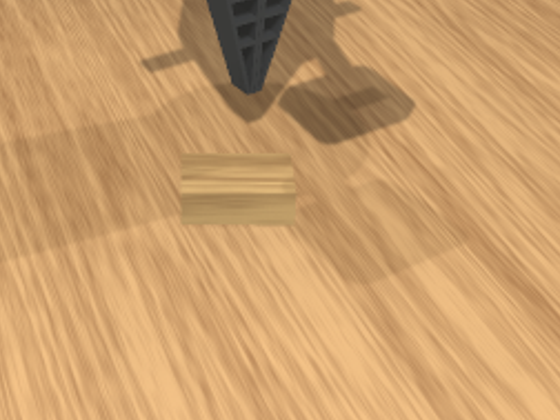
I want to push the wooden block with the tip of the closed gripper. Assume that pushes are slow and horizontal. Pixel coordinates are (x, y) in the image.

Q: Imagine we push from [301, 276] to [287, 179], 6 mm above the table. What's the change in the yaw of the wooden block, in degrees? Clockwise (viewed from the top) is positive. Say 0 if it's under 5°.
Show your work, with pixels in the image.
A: In the image, it goes mostly up.
The center of mass is at [236, 188].
The push's line passes right of the center of mass.
Pushing up, right of the center of mass, turns it counterclockwise.
Answer: -50
